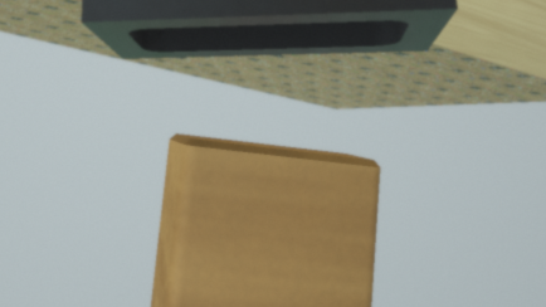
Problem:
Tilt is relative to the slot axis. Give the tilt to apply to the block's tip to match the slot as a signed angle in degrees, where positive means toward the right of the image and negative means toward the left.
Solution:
-8°
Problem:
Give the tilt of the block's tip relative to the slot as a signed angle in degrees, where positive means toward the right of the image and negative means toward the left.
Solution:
+8°
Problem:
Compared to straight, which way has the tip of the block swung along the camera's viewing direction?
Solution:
Toward the camera
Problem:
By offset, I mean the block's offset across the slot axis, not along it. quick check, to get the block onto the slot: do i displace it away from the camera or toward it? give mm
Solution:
toward the camera, 23.3 mm
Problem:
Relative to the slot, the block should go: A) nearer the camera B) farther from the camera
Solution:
A
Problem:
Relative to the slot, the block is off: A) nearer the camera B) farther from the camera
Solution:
B
